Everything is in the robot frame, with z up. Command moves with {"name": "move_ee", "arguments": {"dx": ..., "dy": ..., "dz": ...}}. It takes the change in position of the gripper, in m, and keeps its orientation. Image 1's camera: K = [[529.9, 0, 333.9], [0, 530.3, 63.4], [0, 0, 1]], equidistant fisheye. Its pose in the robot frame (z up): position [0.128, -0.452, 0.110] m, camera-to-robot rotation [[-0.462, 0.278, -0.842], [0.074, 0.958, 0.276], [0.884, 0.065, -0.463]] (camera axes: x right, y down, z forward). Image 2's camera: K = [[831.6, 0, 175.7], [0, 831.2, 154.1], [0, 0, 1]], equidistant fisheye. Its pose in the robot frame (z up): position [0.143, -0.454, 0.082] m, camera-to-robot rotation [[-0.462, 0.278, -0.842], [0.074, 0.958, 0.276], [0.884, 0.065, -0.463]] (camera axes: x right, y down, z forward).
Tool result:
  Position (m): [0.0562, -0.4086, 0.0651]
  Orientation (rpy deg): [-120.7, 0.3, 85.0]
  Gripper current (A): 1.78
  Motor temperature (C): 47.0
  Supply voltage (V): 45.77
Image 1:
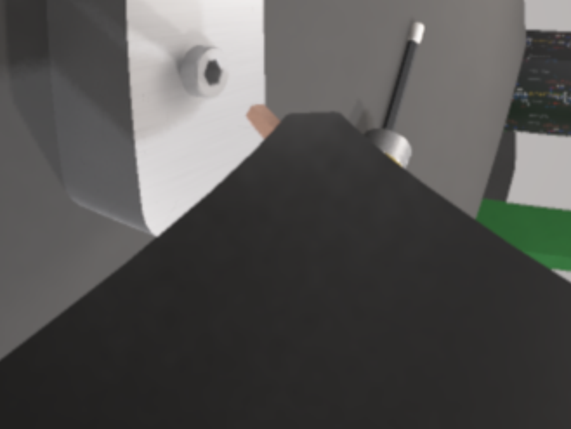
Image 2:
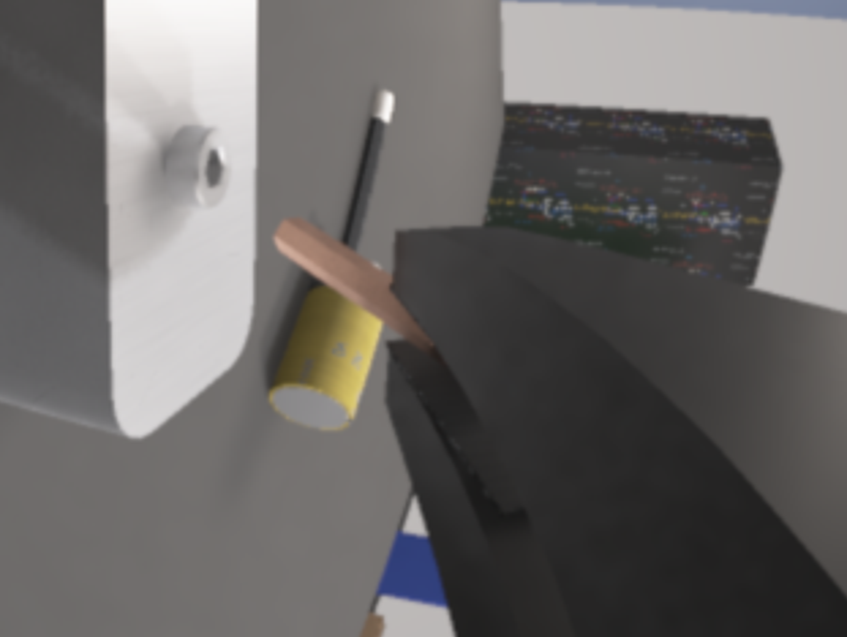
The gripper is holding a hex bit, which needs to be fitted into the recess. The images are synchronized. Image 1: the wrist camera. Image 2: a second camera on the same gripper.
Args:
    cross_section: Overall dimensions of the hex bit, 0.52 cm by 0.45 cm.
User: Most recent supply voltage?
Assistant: 45.77 V
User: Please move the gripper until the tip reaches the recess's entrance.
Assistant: {"name": "move_ee", "arguments": {"dx": 0.0003, "dy": -0.0084, "dz": -0.0101}}
